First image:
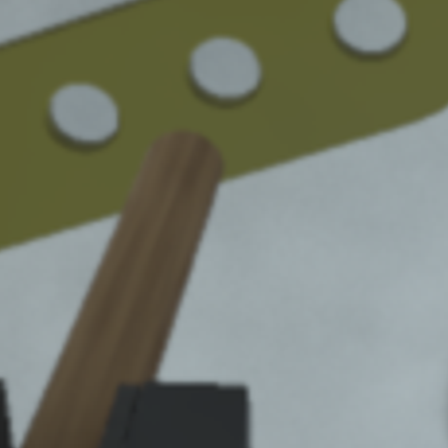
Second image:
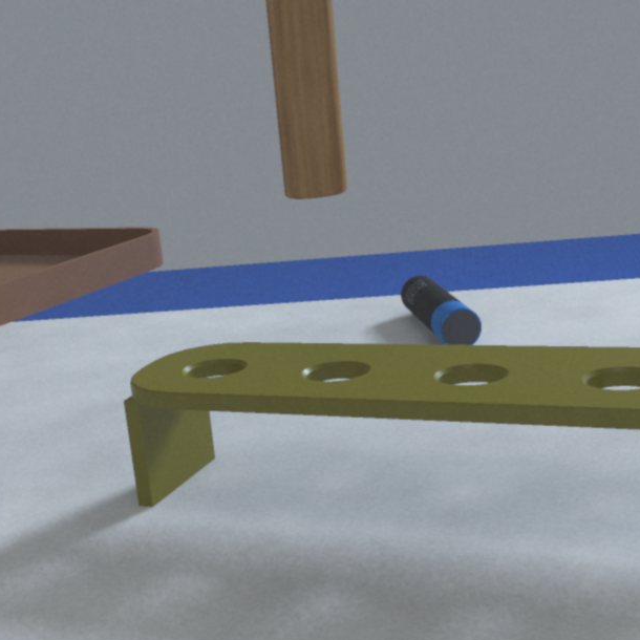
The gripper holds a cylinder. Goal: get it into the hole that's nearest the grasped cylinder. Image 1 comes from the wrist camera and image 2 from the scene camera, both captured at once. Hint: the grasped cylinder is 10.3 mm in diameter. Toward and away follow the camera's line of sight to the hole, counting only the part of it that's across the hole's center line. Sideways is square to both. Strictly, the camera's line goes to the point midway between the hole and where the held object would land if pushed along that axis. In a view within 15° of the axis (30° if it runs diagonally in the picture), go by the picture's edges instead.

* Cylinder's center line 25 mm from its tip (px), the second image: [301, 34]
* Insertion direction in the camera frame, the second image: [0.11, 0.95, 0.29]
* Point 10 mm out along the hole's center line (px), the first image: [212, 102]
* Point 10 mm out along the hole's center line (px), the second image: [330, 314]
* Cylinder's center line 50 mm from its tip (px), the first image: [93, 405]
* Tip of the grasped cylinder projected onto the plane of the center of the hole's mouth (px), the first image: [222, 66]
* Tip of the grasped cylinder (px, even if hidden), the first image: [185, 163]
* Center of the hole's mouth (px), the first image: [223, 73]
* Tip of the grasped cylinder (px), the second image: [316, 194]
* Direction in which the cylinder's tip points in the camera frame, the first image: [0.01, -0.37, 0.93]
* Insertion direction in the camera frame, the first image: [0.01, -0.37, 0.93]
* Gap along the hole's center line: 30.4 mm
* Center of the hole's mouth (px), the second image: [336, 370]
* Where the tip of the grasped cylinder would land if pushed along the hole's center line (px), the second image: [332, 372]
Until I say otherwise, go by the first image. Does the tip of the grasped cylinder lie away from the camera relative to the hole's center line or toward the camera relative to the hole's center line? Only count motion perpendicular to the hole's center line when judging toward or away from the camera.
Toward
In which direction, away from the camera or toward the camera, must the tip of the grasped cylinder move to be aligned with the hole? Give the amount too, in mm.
Away, 1.0 mm
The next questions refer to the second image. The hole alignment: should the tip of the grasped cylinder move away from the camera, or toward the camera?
Away
